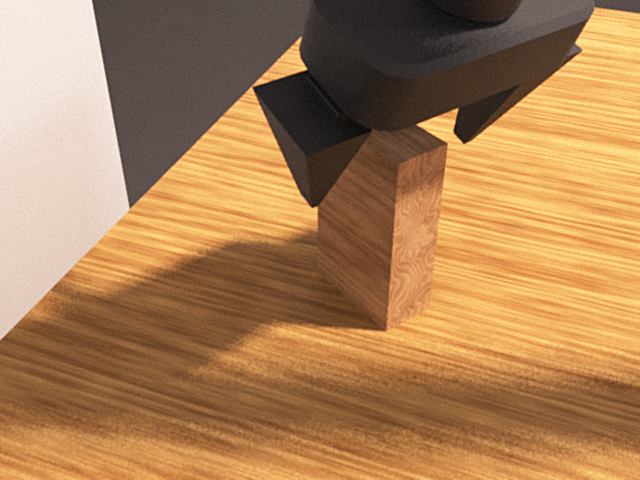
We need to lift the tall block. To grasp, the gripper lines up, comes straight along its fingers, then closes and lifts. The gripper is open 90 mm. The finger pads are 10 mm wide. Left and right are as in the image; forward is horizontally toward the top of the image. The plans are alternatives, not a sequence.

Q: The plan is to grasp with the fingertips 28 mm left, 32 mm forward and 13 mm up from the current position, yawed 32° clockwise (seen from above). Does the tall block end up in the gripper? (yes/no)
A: no

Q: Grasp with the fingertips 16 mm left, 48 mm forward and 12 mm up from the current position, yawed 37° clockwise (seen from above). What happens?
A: The fingers miss it, and close on air.

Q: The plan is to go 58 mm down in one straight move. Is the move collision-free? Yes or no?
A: No

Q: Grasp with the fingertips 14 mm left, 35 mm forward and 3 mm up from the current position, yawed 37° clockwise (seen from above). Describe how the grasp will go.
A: It slips out of the fingers as they lift.

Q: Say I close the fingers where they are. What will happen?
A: It's held firmly, and lifts cleanly.

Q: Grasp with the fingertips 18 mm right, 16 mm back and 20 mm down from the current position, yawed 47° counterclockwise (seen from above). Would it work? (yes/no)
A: no

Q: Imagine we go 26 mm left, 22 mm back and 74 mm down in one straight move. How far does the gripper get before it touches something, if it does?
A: About 43 mm

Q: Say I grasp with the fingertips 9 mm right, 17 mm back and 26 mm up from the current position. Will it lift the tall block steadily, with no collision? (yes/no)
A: no

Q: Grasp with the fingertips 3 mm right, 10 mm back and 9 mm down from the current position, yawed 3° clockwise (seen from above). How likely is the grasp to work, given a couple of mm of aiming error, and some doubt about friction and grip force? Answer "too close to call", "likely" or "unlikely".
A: likely

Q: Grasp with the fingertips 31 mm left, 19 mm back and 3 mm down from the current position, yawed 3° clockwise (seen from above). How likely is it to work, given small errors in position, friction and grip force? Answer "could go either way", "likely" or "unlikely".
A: unlikely

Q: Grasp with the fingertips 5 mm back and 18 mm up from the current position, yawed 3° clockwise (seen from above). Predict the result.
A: It's held firmly, and lifts cleanly.

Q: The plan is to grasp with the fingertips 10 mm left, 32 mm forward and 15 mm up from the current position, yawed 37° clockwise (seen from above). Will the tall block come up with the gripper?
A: No
